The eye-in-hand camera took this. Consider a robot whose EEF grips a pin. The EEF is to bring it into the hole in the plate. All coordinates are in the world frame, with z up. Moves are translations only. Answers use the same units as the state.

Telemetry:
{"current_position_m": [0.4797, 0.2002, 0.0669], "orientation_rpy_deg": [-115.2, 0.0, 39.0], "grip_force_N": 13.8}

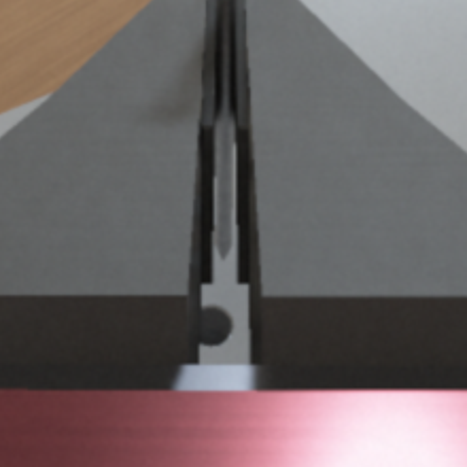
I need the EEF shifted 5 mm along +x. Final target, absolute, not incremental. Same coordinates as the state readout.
[0.4847, 0.2002, 0.0669]

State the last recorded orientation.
[-115.2, 0.0, 39.0]

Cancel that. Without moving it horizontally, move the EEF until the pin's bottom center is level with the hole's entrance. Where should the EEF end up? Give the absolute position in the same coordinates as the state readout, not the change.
[0.4797, 0.2002, 0.0545]
